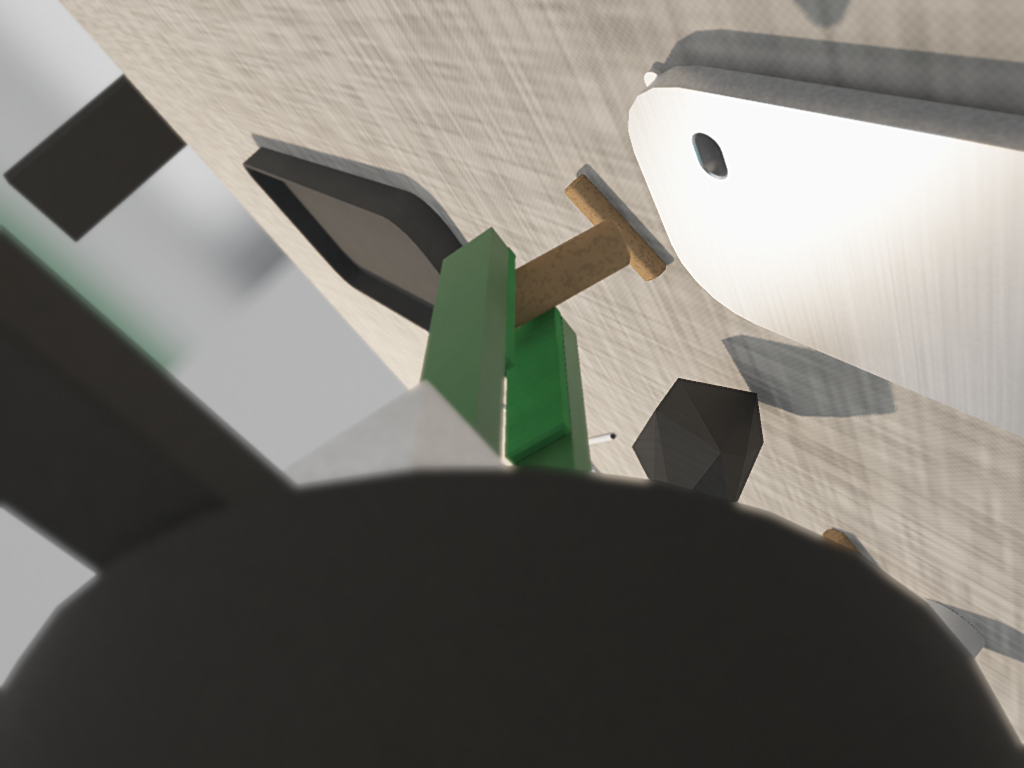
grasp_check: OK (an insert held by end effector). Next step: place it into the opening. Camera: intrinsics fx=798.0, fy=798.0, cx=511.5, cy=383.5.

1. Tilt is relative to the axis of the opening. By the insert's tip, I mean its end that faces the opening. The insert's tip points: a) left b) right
b
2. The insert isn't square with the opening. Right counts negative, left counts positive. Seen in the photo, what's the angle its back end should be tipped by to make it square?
-16°
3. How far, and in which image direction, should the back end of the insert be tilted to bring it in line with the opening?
16° to the right
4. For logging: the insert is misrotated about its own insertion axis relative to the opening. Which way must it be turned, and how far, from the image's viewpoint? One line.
clockwise 18 degrees
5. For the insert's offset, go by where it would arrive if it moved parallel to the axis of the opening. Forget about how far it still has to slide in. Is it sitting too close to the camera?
No
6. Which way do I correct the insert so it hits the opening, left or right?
right
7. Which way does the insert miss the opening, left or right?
left
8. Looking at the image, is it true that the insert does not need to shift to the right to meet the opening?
No
